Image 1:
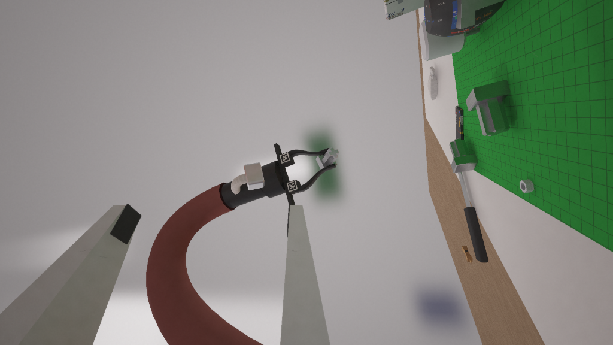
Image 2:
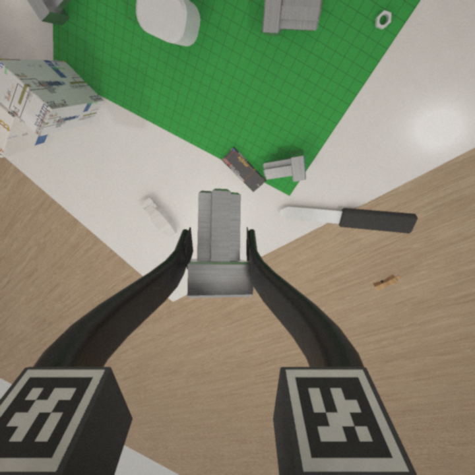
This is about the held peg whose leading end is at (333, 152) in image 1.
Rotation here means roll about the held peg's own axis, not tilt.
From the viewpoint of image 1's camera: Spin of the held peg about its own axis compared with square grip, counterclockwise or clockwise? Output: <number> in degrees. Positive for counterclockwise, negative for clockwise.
11
